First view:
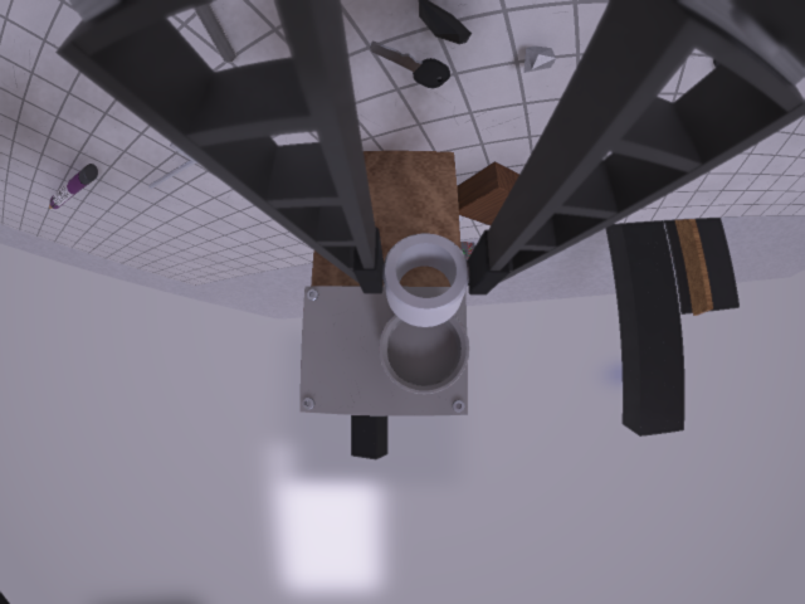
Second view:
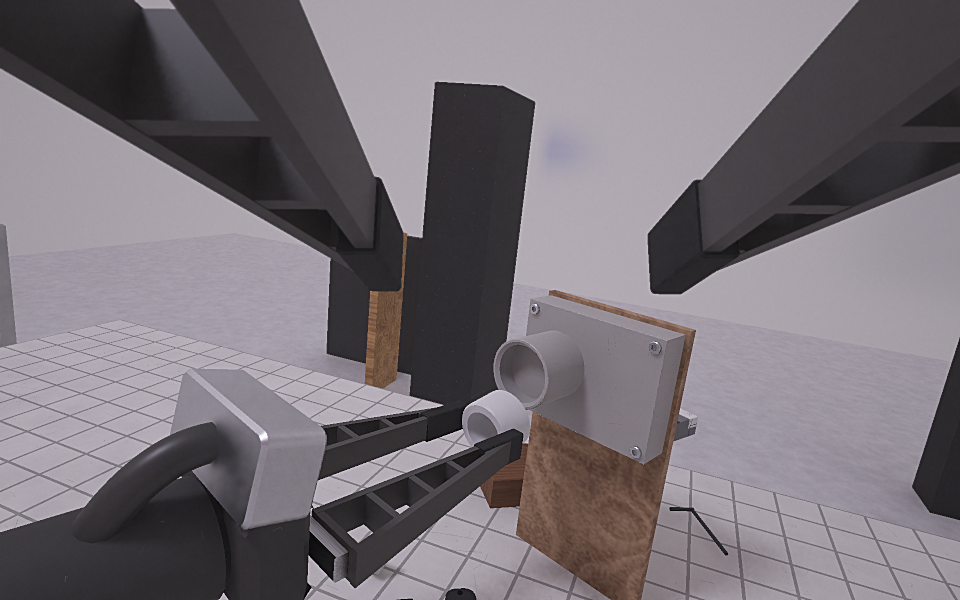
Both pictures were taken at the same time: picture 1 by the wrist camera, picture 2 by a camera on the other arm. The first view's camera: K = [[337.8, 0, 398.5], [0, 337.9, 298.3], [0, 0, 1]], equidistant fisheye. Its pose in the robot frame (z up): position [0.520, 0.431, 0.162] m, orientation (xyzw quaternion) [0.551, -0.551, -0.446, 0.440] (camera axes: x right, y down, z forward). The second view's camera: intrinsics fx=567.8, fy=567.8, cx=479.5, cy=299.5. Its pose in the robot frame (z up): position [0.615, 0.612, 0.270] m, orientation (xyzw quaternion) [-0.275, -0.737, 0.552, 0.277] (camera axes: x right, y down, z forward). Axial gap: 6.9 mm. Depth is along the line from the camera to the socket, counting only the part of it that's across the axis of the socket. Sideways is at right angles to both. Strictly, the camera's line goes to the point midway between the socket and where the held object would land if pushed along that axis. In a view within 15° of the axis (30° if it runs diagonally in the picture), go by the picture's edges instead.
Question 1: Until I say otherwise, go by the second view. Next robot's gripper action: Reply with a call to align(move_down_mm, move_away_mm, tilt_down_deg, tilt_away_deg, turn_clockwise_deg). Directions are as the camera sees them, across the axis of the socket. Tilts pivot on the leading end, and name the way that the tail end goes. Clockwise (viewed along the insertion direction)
align(-21.2, -14.1, -8, -3, 0)
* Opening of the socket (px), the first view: (424, 348)
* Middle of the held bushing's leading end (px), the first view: (424, 289)
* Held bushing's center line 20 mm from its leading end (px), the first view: (426, 270)
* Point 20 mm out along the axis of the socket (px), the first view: (428, 344)
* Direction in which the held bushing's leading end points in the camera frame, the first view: [0.04, 0.35, 0.93]
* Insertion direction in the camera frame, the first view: [0.00, 0.21, 0.98]
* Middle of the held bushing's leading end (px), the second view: (506, 417)
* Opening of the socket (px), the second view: (519, 374)
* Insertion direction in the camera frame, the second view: [0.70, -0.10, 0.71]
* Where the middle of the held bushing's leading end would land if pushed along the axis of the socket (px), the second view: (514, 414)
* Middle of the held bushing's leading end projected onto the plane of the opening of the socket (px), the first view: (423, 293)
